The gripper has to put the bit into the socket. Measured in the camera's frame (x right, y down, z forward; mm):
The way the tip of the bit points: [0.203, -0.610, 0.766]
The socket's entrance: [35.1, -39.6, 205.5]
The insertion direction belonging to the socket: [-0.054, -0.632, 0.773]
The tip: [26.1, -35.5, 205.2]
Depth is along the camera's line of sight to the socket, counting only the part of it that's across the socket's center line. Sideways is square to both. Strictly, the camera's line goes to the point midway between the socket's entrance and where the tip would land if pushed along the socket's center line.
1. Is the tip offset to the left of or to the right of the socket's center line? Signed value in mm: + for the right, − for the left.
-10

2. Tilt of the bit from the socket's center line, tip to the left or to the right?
Right

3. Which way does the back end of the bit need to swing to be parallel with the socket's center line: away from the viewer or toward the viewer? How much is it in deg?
6.3 degrees away
